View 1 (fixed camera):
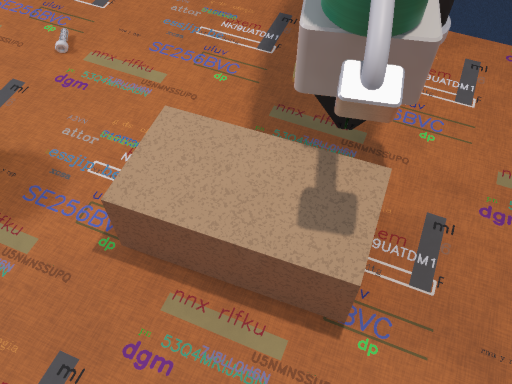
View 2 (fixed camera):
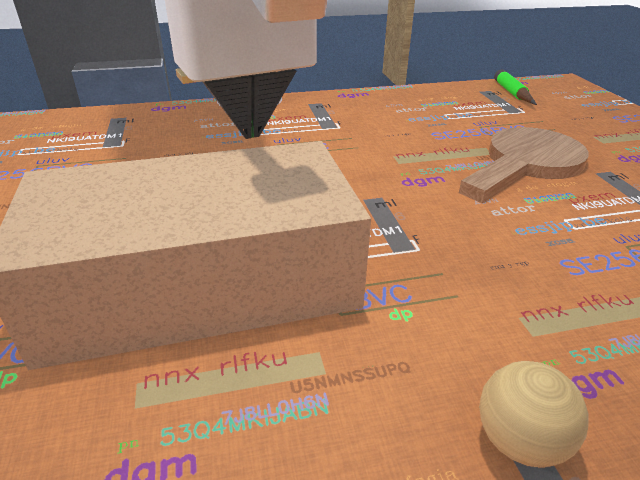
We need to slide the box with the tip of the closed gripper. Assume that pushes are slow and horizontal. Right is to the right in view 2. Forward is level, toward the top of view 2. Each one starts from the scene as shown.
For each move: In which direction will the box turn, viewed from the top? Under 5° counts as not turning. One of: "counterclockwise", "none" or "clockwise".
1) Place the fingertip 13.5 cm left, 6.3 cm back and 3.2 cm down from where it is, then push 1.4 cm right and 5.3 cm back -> counterclockwise
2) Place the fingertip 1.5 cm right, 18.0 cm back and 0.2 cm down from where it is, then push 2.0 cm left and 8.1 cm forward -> counterclockwise
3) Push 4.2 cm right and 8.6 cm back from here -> clockwise
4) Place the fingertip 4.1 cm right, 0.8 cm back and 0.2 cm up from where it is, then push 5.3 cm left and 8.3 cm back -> clockwise
